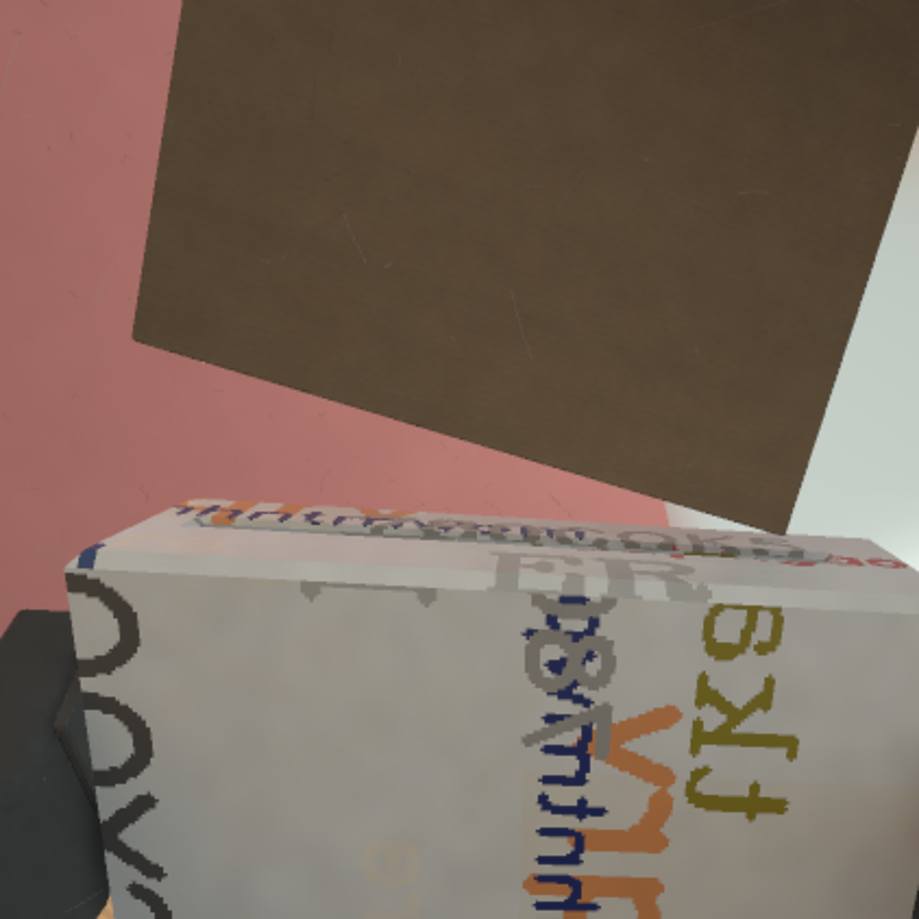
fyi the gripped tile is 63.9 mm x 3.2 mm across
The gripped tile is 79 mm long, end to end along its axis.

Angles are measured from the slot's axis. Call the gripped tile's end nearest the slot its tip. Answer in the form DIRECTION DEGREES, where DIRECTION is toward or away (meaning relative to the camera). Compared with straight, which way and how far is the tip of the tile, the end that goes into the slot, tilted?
toward 6.8

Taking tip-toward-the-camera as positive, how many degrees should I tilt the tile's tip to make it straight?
-6.8 degrees

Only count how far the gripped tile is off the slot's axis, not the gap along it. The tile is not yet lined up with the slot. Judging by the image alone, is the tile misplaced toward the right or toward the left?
Toward the left

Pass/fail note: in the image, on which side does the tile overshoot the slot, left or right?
Left

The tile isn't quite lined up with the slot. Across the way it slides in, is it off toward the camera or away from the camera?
toward

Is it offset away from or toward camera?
Toward

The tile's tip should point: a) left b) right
b

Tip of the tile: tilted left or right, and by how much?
Left by 12.8°

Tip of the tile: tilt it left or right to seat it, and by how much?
Right by 12.8°
